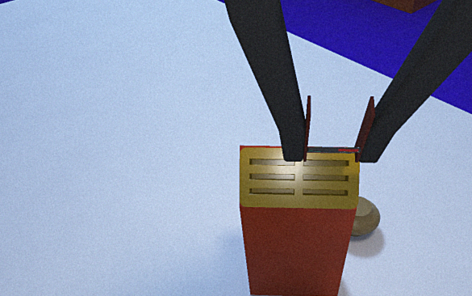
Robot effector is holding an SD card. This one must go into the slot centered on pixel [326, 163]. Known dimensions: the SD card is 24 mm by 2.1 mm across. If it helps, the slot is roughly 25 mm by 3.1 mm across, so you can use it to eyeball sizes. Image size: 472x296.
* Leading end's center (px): (327, 151)
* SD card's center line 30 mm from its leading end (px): (334, 149)
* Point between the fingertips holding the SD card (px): (330, 154)
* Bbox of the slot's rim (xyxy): [303, 159, 349, 166]
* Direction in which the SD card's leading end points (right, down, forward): [0.04, -0.10, 0.99]
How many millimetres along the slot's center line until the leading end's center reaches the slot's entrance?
Unclear from nearly end-on: about 0 to 22 mm. A side view would help.
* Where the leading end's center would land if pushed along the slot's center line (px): (326, 151)
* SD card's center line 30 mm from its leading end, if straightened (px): (334, 148)
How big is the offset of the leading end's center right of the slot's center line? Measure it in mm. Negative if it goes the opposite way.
0.2
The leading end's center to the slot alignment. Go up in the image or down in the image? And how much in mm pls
Down, 6.3 mm
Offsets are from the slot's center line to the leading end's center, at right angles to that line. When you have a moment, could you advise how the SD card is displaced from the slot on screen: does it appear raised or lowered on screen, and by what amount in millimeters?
Raised, 6.3 mm
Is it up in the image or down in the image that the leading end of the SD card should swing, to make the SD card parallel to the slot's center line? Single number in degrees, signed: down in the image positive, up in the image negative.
1
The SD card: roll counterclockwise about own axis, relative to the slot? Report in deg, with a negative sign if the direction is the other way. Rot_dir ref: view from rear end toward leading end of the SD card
0
